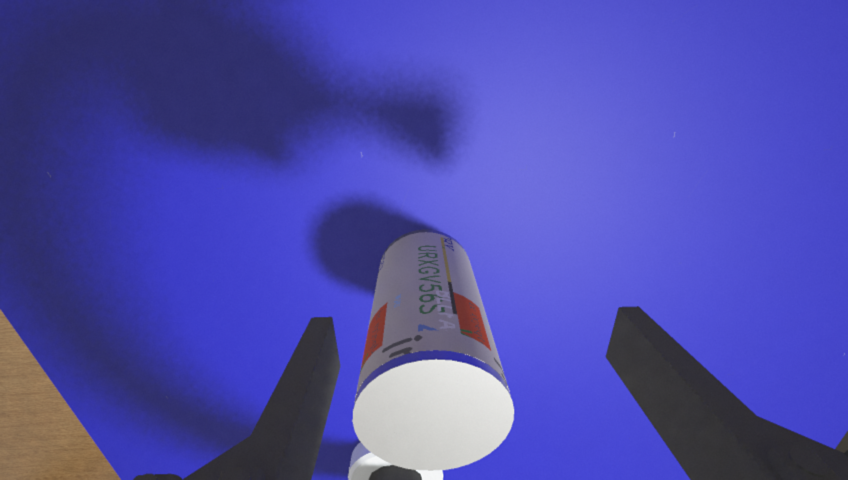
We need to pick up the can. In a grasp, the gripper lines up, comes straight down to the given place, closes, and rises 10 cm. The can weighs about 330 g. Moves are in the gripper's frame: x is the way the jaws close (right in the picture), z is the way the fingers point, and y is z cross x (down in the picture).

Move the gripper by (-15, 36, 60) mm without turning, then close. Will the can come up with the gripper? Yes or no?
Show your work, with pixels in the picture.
Open fingertips: (340, 316) and (504, 310)
Their height above the table: 77 mm
Way in: clear.
The fingers overlap it by 45 mm from their tips.
Width at the pads: 61 mm
Once gripped, the pads press on it about 20° from head-on.
Weight: about 330 g
Center of mass: (428, 324), 21 mm horizontally from the middle of where it's gripped
The pads can hold that.
Answer: Yes

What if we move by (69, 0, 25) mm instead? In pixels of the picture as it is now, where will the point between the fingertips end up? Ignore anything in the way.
(651, 286)

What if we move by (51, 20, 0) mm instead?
(626, 381)
